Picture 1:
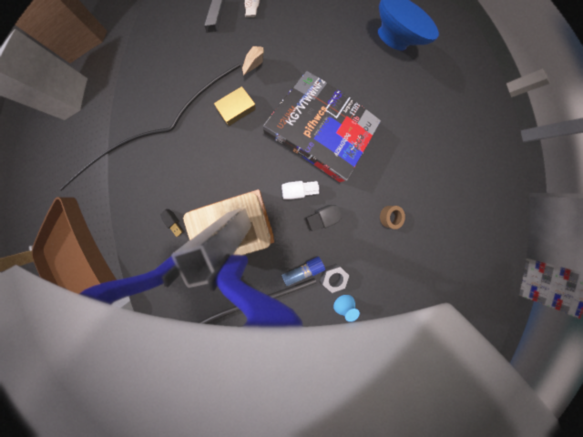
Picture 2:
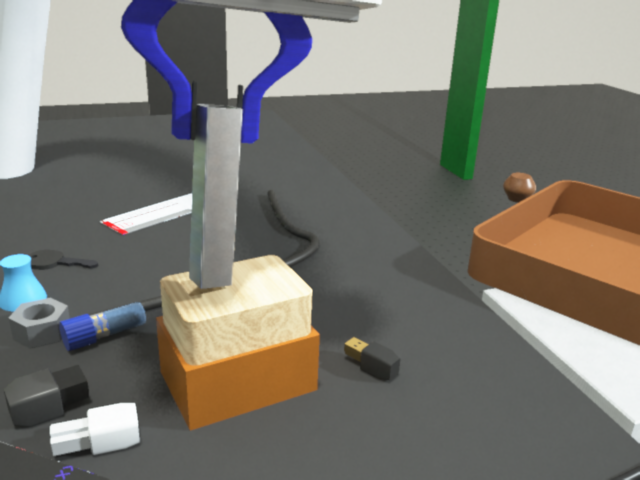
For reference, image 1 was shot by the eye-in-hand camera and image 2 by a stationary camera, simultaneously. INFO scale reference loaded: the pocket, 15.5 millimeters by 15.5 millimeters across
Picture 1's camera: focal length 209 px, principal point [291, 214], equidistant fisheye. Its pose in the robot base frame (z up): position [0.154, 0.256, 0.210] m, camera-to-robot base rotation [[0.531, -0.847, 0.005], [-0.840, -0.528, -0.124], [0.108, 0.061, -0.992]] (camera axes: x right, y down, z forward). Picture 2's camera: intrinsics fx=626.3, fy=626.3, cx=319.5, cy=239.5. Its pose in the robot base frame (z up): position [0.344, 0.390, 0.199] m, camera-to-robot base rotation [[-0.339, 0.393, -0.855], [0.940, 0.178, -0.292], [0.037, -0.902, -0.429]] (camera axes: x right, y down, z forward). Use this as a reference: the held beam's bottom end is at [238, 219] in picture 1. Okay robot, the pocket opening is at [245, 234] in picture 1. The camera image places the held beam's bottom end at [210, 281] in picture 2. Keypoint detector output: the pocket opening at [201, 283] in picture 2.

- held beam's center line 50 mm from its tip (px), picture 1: [215, 244]
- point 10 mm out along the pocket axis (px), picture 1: [243, 237]
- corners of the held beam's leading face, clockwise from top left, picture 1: [225, 213], [244, 206], [252, 226], [233, 232]
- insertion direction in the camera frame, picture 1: [-0.11, -0.06, 0.99]
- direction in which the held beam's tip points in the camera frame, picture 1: [-0.02, -0.21, 0.98]
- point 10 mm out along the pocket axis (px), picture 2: [200, 264]
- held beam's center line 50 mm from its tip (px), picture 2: [215, 169]
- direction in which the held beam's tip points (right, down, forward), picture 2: [-0.09, 0.96, 0.27]
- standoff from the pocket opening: 7.7 mm
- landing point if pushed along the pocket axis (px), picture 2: [211, 296]
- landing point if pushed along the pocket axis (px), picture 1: [240, 218]
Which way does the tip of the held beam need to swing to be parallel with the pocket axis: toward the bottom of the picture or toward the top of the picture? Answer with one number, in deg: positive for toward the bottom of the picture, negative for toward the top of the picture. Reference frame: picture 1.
8.7
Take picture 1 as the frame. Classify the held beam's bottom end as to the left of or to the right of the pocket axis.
left
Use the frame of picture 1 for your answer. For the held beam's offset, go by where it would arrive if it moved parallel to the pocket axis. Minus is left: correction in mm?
3.6 mm
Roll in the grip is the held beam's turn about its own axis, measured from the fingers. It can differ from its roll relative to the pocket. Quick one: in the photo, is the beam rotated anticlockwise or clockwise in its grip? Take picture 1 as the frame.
It's rotated anticlockwise in its grip.
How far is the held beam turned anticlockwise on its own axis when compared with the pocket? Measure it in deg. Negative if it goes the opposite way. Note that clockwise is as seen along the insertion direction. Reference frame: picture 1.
2.2
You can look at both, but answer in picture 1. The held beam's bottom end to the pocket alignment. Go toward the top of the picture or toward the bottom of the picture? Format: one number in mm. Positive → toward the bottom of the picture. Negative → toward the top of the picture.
12.0
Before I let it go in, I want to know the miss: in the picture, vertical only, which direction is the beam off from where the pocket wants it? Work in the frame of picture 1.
Up
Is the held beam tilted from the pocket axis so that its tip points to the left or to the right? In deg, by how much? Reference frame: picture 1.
right, 5.2°
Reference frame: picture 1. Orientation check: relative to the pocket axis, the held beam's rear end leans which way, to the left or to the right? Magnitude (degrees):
left, 5.2°
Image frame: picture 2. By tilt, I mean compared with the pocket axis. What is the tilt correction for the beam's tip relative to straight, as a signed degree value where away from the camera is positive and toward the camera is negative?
+8.9°
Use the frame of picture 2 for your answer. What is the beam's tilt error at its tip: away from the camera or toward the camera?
The tip is off by 8.9° toward the camera.
